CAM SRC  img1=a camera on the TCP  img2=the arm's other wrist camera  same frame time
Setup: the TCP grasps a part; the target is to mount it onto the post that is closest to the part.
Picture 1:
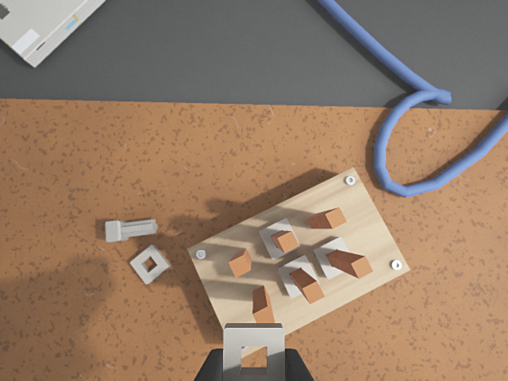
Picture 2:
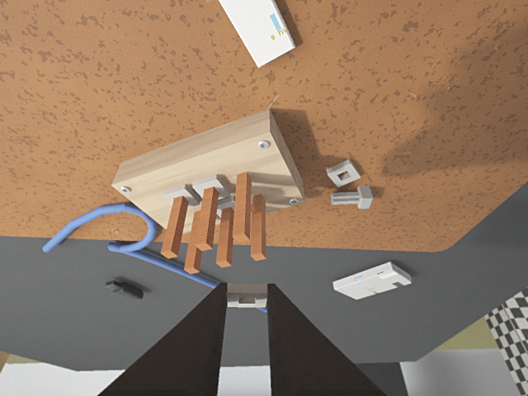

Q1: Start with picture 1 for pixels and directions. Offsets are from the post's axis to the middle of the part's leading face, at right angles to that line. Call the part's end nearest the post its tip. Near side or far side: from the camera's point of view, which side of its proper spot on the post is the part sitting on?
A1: Far side

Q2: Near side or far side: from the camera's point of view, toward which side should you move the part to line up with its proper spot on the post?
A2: Near side

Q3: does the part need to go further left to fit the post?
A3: no

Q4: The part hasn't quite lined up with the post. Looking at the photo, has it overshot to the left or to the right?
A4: It has overshot to the left.

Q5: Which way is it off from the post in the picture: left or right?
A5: Left

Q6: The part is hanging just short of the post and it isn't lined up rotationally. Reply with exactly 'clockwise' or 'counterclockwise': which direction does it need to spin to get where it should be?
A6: counterclockwise

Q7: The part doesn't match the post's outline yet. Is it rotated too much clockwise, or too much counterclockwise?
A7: It's rotated too much clockwise.
